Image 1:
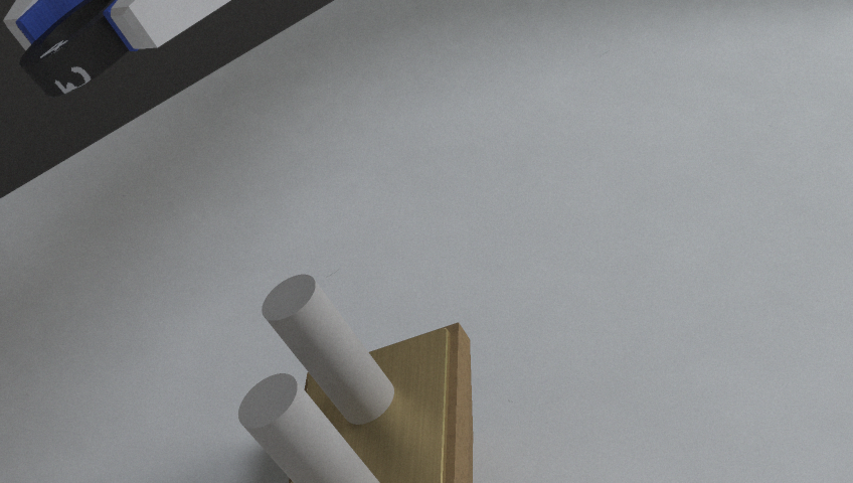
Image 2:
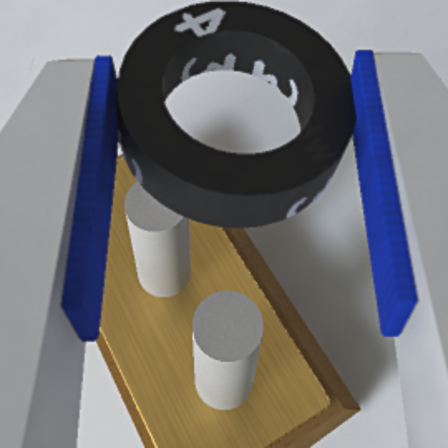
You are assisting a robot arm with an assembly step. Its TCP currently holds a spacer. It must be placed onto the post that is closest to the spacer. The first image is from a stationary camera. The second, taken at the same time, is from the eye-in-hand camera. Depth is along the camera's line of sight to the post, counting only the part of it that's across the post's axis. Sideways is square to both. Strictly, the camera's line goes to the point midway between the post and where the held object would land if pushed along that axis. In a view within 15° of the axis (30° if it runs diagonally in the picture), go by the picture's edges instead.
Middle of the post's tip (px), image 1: (288, 297)
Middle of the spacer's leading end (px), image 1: (103, 52)
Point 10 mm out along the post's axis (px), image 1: (270, 273)
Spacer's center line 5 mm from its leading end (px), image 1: (89, 36)
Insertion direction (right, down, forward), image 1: [0.45, 0.70, 0.56]
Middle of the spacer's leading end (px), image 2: (230, 126)
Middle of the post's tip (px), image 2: (227, 325)
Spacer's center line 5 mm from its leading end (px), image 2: (234, 107)
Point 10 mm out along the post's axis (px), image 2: (228, 311)
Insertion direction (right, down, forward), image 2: [-0.02, 0.61, 0.79]
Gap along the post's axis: 89 mm
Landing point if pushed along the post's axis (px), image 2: (221, 324)
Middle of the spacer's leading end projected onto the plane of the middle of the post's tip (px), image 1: (291, 297)
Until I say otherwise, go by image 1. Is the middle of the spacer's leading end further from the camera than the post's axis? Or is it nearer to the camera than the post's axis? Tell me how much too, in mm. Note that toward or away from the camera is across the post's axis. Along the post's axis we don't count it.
2 mm nearer
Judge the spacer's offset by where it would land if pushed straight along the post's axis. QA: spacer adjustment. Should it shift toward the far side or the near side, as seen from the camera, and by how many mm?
Far side, 2 mm
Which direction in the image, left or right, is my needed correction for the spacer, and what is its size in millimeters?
Left, 1 mm
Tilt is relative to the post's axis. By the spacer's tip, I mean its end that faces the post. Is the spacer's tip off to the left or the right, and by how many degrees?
The right, 2°
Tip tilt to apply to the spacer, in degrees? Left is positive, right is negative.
+2°
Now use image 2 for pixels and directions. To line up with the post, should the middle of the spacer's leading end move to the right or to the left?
Right
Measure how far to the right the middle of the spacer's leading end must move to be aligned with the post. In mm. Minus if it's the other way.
+2
